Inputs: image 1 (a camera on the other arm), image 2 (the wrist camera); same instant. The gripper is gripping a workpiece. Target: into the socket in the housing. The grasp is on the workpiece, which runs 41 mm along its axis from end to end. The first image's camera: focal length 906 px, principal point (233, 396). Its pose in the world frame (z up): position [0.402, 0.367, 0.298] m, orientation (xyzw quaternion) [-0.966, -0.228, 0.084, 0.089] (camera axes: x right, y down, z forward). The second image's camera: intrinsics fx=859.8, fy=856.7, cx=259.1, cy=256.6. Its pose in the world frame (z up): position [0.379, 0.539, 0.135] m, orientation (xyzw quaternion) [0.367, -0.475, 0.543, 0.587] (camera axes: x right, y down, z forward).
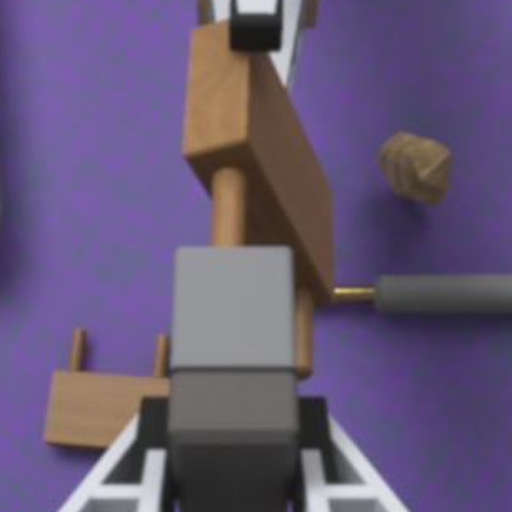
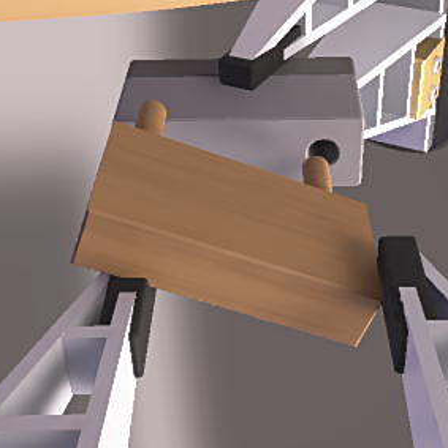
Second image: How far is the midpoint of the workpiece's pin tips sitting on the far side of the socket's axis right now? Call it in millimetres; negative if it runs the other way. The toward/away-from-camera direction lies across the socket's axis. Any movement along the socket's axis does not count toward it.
-4.5

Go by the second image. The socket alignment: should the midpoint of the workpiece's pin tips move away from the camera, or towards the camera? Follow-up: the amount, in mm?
4.5 mm away

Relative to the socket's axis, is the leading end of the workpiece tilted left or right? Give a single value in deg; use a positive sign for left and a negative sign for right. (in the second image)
0

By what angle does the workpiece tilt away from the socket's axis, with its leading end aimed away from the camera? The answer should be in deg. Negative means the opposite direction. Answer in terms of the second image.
2

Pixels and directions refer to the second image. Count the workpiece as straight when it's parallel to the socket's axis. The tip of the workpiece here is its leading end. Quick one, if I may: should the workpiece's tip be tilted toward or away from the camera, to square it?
Toward

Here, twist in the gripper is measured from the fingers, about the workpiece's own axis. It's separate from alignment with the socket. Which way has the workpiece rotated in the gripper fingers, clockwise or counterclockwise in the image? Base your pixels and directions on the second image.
Clockwise

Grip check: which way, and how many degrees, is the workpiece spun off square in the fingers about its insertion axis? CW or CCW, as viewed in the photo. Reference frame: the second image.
CW 22°

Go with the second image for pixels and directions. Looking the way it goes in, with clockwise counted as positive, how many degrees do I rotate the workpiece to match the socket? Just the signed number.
-22

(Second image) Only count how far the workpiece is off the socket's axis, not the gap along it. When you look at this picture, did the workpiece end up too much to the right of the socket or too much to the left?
left

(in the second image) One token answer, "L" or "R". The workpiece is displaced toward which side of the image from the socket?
L
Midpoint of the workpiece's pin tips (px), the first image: (265, 328)
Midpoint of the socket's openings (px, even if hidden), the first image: (233, 341)
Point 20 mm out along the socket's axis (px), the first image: (233, 230)
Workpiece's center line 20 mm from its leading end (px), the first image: (267, 217)
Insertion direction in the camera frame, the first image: [0.00, 0.88, -0.48]
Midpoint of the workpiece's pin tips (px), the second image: (235, 139)
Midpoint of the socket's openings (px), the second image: (239, 154)
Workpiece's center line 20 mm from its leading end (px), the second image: (233, 200)
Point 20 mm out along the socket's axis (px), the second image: (235, 218)
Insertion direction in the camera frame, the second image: [0.01, -0.61, 0.80]
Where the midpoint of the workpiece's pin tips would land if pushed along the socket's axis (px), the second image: (236, 131)
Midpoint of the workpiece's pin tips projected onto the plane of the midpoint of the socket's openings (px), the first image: (265, 343)
